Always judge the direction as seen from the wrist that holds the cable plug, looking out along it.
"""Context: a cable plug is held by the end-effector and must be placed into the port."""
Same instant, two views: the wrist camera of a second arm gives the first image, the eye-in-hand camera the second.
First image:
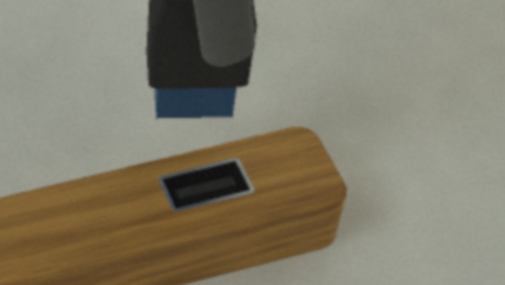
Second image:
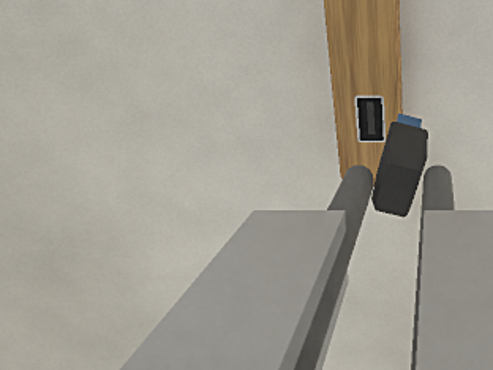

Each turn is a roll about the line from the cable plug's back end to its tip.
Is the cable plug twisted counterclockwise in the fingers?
No
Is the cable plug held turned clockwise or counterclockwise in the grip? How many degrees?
Clockwise, 16°
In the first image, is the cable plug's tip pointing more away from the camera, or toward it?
Away
